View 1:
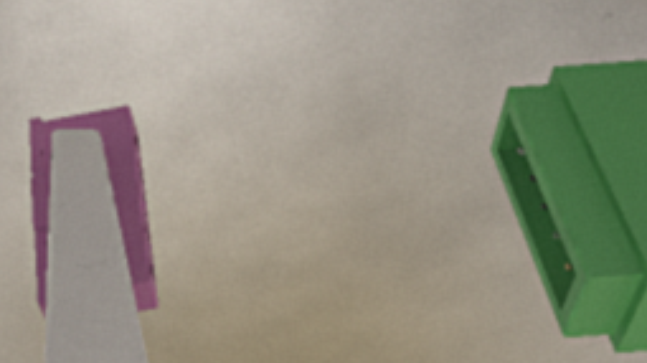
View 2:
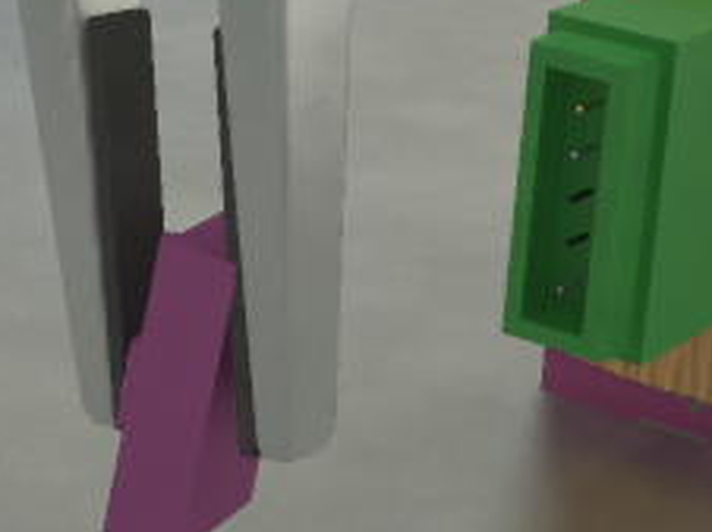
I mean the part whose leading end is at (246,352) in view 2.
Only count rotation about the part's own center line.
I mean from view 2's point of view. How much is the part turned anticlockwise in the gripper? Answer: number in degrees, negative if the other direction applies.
-19
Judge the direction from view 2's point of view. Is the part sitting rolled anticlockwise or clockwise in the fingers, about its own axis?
Clockwise
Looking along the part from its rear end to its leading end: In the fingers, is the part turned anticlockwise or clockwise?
Clockwise
